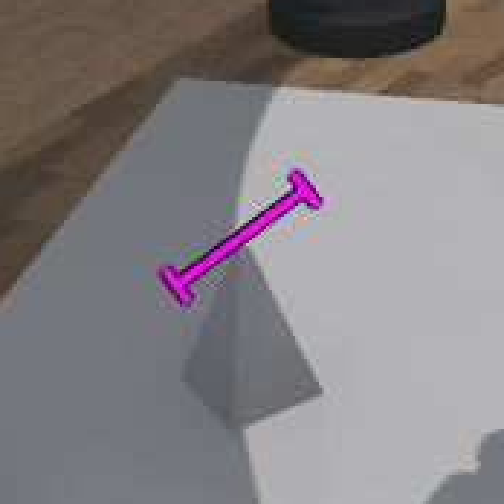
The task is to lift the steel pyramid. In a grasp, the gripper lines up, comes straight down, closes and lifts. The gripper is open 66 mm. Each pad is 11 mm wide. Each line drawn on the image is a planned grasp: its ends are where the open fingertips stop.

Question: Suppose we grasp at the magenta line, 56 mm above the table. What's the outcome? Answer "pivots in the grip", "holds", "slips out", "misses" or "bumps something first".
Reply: misses
